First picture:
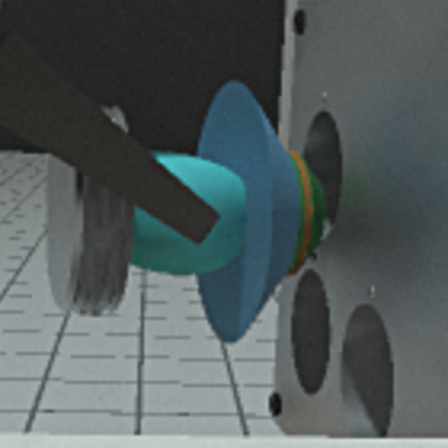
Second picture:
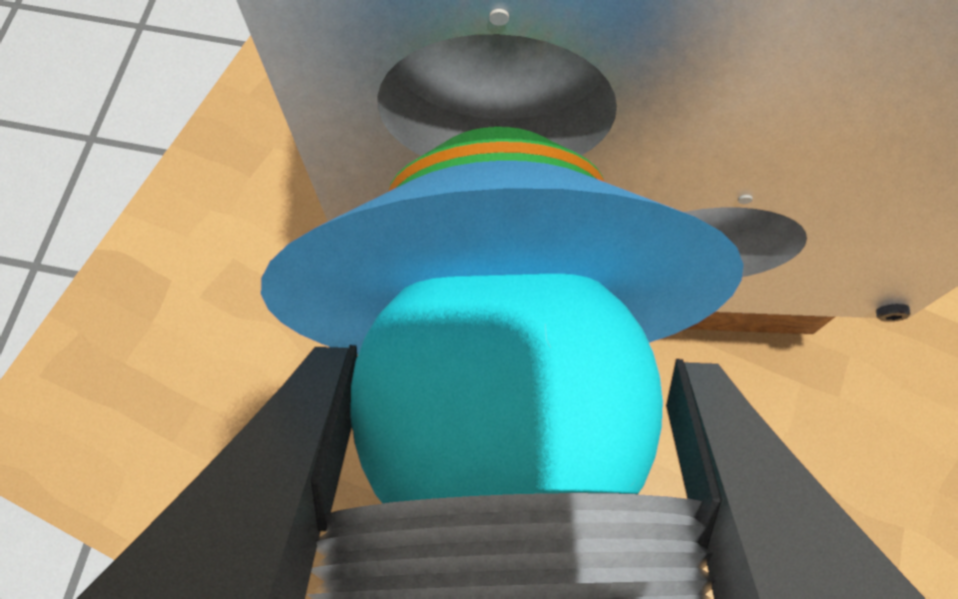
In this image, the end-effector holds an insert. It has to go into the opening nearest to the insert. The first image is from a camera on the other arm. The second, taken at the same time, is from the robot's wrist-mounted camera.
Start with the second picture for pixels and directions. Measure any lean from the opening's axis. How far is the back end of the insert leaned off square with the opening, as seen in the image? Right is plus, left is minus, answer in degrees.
4°
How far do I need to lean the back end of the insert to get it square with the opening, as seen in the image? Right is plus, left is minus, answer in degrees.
-4°
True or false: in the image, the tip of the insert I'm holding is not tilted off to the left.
False
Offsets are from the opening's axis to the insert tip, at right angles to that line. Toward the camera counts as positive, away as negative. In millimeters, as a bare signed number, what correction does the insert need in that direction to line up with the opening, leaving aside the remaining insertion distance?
9.0
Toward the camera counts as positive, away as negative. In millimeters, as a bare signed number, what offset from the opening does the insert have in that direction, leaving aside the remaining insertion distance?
-9.0
